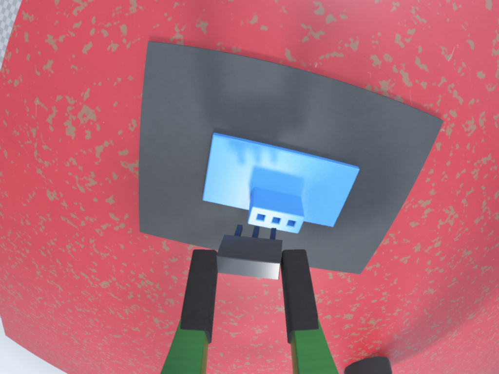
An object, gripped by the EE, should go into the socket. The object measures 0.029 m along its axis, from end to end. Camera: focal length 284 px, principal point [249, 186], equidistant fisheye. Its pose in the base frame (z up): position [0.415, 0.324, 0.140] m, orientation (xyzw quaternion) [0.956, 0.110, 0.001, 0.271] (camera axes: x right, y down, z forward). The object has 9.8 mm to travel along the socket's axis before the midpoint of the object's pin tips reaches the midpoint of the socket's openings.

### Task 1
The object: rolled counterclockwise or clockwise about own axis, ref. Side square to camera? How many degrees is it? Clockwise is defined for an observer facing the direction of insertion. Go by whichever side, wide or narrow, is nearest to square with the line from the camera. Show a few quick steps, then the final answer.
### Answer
Across its tip, its midline runs from [237, 226] to [276, 230]
Square to the camera, that would run from [237, 224] to [275, 232]
So it's rolled about 9° counterclockwise
Answer: Counterclockwise, 9°
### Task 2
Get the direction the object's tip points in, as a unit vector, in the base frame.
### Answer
[0.11, -0.07, -0.99]
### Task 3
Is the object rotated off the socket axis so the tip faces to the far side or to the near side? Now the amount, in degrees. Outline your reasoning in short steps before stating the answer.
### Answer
Tip at [256, 228]
20 mm back along its center line: [250, 255]
If it were straight, that would be at [255, 258]
The difference has a component of 3.1 px to the near side
At about 1.68 px/mm, that's 3.1 / 1.68 = 1.8 mm
Its back end leans asin(1.8 / 20) = 5° that way, so its tip points to the far side
Answer: Far side, 5°
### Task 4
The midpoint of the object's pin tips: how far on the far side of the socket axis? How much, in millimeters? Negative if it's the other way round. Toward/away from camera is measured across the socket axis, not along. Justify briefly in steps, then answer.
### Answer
Tip at [256, 228], socket at [276, 220]
Gap along the axis ≈ 9.8 mm
Pushed straight in, it lands at [257, 215]
Its miss has a component of 4.8 px to the near side
Scale that way ≈ 1.57 px/mm
Offset = 4.8 / 1.57 = 3.1 mm
Answer: -3.1
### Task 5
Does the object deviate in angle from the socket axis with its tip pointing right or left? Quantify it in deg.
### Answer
Right, 5°
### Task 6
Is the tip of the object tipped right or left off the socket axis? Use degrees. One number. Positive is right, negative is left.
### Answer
5
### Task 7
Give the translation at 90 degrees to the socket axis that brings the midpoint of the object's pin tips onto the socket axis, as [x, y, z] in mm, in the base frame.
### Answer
[9.8, -0.7, 0.0]
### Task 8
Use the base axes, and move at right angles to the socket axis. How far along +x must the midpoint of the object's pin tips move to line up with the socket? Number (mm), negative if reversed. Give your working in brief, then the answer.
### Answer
Move right ≈ 9.3 mm, along [0.97, 0.24, 0.00]
Move to the far side ≈ 3.0 mm, along [0.24, -0.97, 0.00]
x: 9.3 × 0.97 + 3.0 × 0.24 = 9.7 mm
Answer: 9.7
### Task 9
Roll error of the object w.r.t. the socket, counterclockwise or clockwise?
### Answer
Counterclockwise
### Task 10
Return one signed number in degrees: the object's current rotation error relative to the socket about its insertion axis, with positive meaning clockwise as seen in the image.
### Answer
-12
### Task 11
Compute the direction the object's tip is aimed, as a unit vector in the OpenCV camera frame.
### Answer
[0.15, -0.43, 0.89]
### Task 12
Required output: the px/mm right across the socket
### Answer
2.0
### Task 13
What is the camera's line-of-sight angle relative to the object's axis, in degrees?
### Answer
35°
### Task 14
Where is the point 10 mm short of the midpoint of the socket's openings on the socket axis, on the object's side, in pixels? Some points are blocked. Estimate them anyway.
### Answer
[276, 233]
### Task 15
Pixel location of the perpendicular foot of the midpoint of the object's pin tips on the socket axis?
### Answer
[276, 233]
